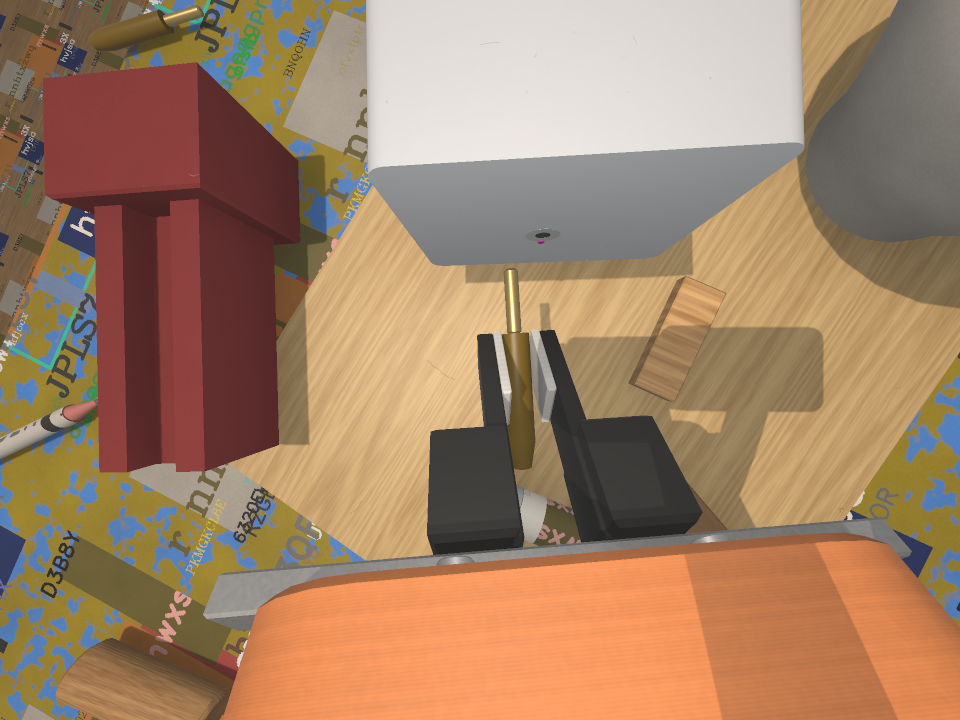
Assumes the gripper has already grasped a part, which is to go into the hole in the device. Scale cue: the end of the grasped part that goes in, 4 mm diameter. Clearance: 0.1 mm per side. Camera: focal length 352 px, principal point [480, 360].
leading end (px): [510, 269]
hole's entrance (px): [542, 235]
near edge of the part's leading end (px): [510, 268]
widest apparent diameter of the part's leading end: 10 px
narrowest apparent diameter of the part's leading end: 2 px
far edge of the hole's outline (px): [542, 237]
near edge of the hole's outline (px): [543, 232]
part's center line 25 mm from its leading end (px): [515, 358]
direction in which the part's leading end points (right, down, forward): [-0.06, -1.00, -0.01]
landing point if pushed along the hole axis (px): [510, 235]
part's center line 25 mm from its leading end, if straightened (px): [512, 359]

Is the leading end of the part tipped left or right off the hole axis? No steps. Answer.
left

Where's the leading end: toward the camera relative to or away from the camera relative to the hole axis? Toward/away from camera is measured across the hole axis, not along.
toward

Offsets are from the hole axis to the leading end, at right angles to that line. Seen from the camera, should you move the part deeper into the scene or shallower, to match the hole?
Deeper

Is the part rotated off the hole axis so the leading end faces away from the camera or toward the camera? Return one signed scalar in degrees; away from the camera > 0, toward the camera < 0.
-2
